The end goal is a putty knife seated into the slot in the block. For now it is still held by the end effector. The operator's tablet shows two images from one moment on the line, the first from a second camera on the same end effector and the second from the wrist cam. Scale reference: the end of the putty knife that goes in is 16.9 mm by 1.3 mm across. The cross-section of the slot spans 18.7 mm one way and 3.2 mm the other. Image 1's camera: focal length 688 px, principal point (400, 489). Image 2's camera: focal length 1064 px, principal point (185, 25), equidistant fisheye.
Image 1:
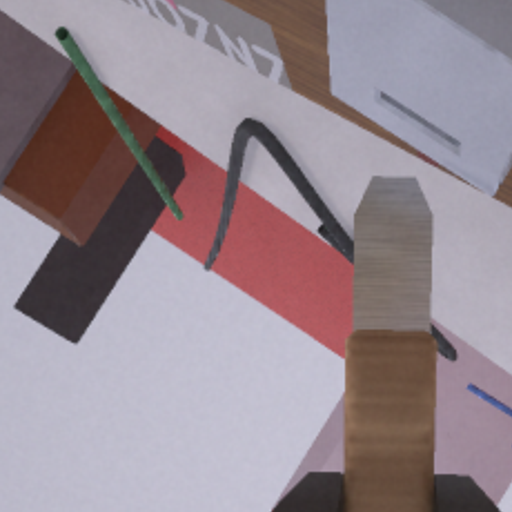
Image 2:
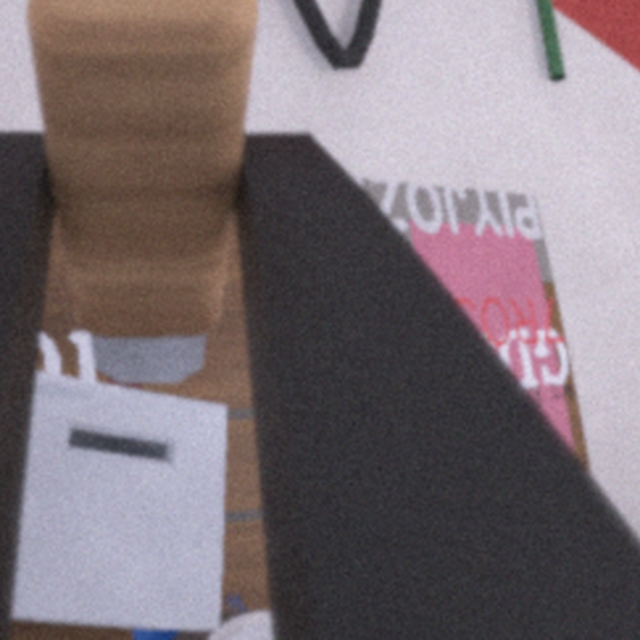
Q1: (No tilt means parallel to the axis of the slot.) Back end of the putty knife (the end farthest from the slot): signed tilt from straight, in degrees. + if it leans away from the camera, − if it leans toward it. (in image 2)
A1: -26°
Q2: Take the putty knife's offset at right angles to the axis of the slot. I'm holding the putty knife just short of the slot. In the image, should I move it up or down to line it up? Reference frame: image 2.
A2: down
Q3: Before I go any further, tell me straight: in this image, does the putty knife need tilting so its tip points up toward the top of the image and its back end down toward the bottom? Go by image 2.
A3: Yes
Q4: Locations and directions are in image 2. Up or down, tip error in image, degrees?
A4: Down 17°
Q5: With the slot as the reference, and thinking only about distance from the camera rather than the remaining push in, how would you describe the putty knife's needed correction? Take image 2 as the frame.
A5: Closer to the camera
